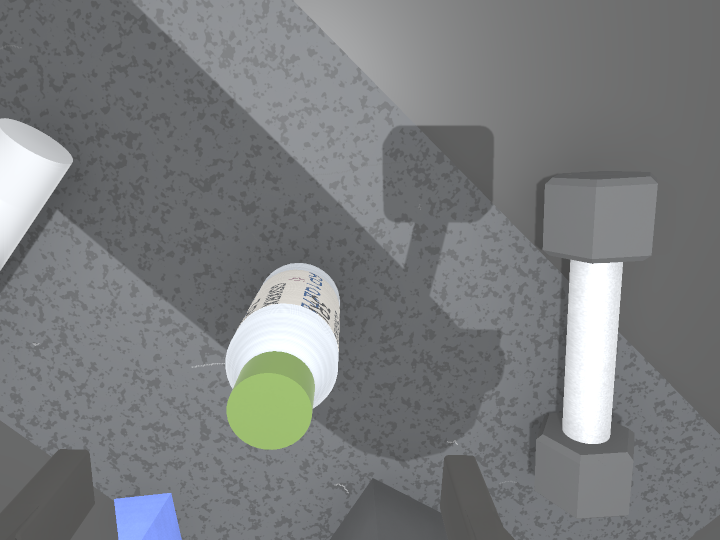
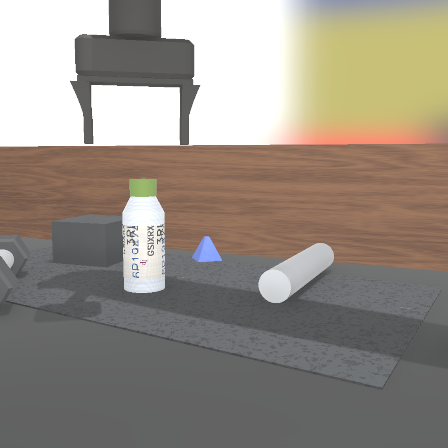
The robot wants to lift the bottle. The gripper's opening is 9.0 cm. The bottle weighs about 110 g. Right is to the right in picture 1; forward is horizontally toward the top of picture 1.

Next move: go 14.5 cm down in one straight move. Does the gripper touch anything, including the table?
Yes
